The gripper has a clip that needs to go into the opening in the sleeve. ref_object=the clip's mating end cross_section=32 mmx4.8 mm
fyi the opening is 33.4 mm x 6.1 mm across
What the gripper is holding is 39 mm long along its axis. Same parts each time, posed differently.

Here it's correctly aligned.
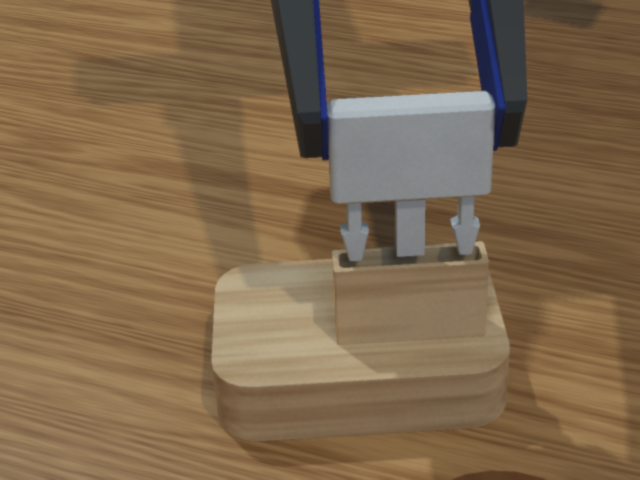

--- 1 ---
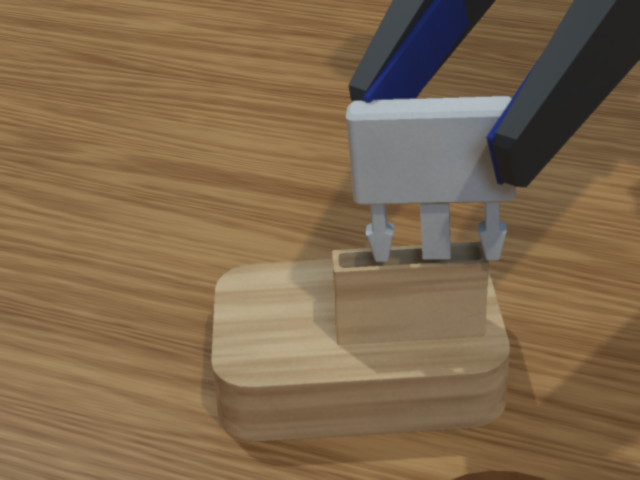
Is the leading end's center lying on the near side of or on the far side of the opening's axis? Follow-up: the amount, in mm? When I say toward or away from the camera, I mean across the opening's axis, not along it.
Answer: near side, 1.3 mm
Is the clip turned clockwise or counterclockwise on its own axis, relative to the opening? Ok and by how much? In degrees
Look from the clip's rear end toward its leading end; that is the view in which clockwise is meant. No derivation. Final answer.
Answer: clockwise, 9 deg
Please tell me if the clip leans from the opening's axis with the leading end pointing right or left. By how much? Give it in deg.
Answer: right, 3 deg
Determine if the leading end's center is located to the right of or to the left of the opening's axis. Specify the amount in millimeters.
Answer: right, 6.3 mm

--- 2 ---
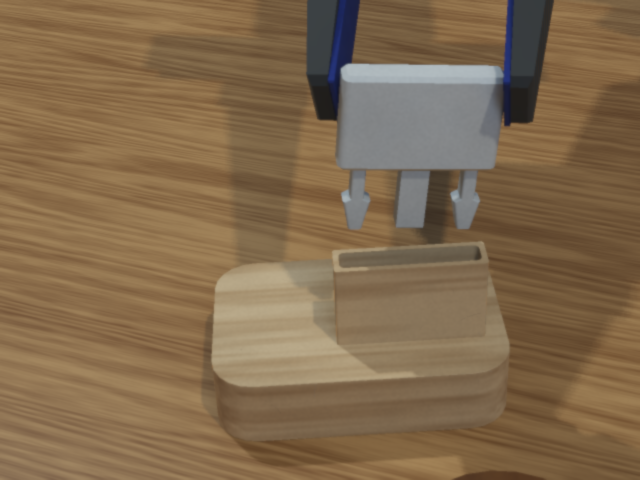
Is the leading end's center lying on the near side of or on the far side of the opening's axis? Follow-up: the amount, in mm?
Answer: far side, 4.4 mm
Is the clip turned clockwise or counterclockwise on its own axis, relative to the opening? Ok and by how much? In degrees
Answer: counterclockwise, 2 deg
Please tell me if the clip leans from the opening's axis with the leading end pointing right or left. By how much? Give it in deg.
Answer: left, 5 deg
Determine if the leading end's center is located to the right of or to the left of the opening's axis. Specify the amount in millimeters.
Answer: left, 0.5 mm

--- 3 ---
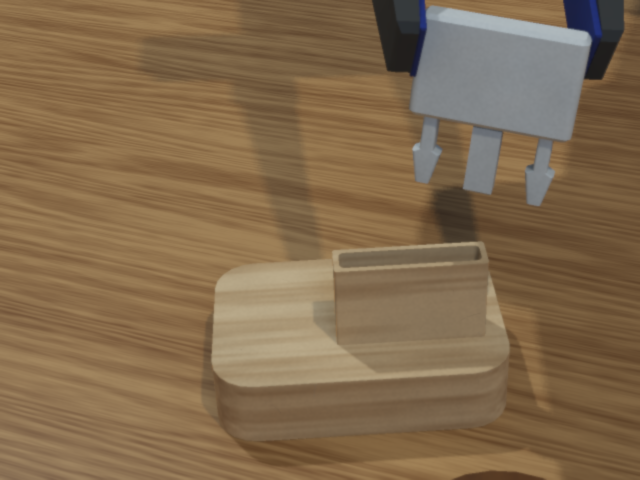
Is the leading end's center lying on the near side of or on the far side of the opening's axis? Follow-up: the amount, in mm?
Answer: far side, 3.2 mm
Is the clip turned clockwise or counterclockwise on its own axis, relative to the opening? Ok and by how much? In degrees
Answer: clockwise, 19 deg
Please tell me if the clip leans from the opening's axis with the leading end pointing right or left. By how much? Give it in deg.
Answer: left, 7 deg
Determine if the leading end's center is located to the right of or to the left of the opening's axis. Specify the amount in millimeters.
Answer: right, 15.4 mm

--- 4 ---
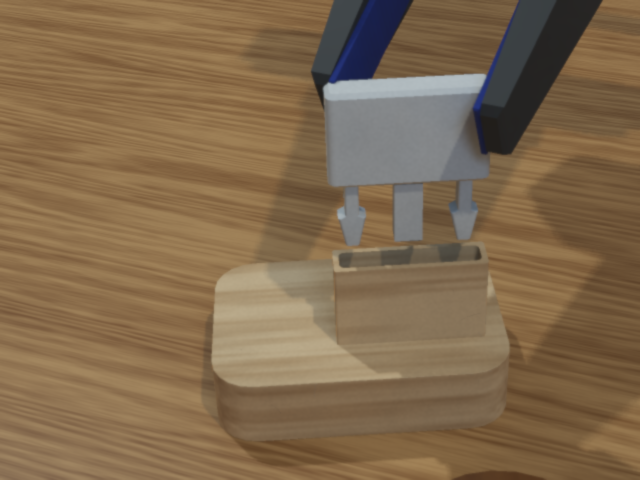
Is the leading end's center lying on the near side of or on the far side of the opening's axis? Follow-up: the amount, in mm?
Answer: far side, 0.3 mm
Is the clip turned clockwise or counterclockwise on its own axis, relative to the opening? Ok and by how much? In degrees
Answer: 0 deg
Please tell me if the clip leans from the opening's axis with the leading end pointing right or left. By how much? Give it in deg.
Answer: 0 deg
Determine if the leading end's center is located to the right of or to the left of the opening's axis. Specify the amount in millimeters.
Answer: left, 0.6 mm

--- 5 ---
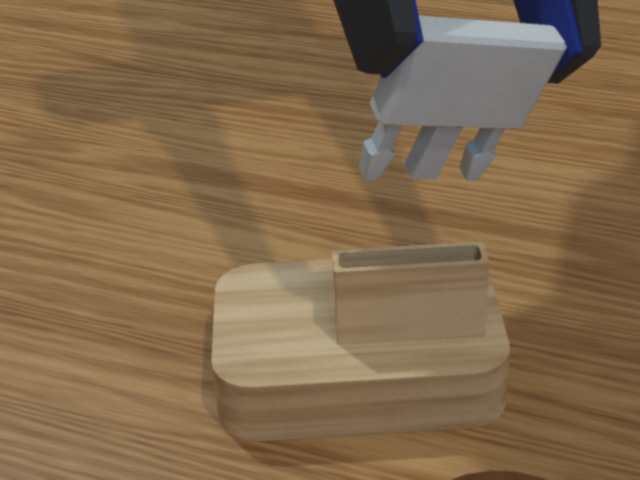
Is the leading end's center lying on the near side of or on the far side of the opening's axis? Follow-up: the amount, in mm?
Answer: near side, 1.9 mm
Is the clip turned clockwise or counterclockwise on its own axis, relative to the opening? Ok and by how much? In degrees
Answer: counterclockwise, 18 deg
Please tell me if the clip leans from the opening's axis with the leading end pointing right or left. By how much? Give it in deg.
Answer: left, 20 deg
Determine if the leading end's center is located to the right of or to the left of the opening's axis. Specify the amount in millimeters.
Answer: right, 2.1 mm

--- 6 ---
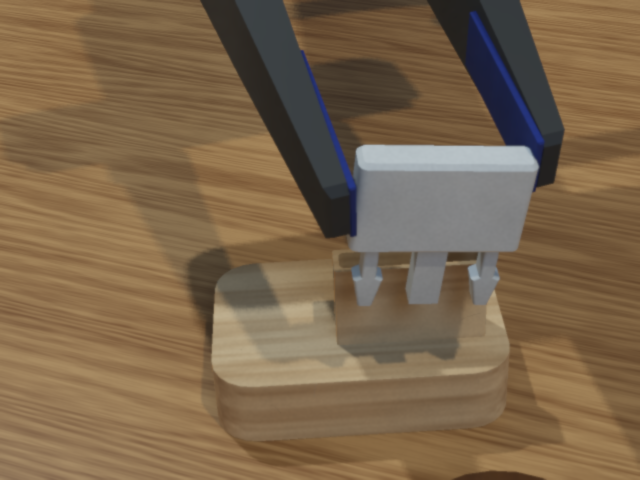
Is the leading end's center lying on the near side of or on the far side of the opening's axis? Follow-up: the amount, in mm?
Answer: near side, 19.7 mm
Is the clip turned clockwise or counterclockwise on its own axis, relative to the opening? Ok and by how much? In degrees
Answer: counterclockwise, 3 deg
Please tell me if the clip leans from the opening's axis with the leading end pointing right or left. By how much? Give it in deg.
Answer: left, 7 deg
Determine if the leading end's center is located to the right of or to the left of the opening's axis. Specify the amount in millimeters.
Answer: right, 2.7 mm

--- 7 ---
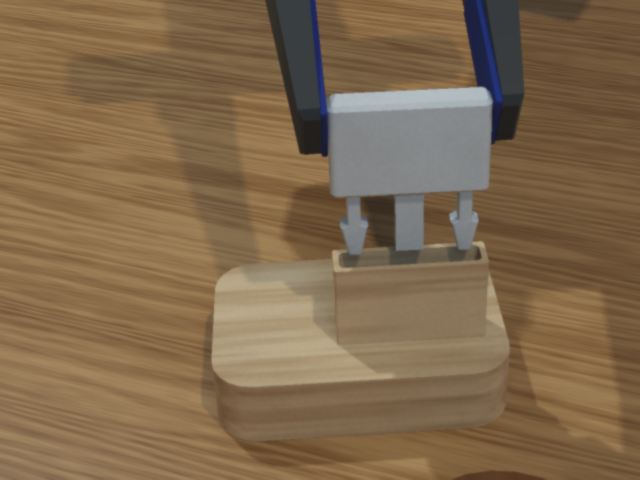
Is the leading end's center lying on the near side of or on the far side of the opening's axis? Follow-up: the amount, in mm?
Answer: far side, 2.9 mm
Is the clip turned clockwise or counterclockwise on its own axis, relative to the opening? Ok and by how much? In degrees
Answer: clockwise, 1 deg
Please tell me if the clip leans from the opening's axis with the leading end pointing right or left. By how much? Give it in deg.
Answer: 0 deg
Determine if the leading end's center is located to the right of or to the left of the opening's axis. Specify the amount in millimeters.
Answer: left, 0.2 mm
